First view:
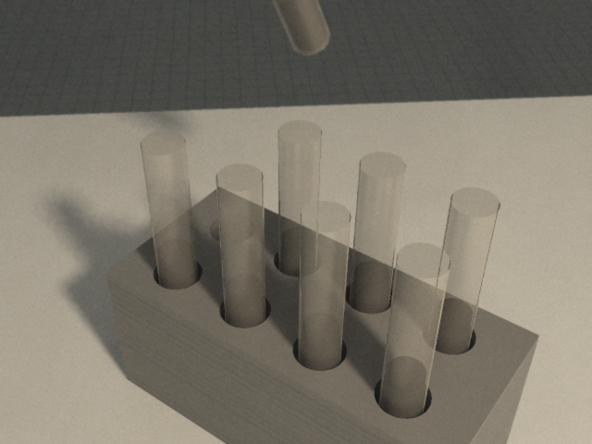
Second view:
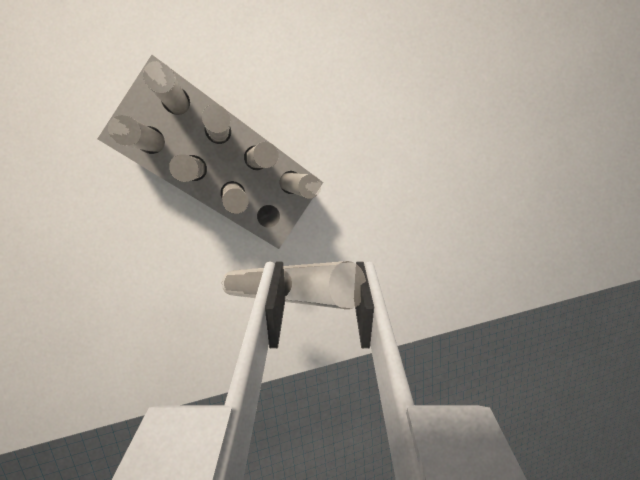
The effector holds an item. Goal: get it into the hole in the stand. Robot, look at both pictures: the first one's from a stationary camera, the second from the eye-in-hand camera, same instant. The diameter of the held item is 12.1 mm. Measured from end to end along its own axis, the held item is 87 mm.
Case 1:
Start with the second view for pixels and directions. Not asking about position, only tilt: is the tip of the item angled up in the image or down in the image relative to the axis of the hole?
Down
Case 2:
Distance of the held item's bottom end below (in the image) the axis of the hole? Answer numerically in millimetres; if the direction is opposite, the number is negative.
+23.0
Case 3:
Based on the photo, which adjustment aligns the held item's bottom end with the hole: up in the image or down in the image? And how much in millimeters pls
Up, 23.0 mm
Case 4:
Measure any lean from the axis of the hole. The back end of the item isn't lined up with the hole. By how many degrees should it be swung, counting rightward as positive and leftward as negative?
-18°
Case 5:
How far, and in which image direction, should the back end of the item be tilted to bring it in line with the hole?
18° to the left
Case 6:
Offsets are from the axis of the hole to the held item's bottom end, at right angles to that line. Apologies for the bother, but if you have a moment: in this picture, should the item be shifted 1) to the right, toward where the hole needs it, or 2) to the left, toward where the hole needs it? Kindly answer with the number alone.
1
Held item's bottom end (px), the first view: [312, 41]
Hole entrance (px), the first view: [232, 228]
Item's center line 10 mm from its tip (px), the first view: [302, 18]
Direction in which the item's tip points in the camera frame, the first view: [0.31, 0.52, 0.80]
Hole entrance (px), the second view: [268, 216]
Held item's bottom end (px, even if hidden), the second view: [233, 282]
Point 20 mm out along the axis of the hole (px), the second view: [273, 221]
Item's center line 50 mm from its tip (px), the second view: [281, 283]
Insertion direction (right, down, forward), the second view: [-0.29, -0.22, 0.93]
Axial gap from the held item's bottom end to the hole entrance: 55.8 mm
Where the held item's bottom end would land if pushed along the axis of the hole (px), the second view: [230, 253]
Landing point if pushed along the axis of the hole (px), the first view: [308, 187]
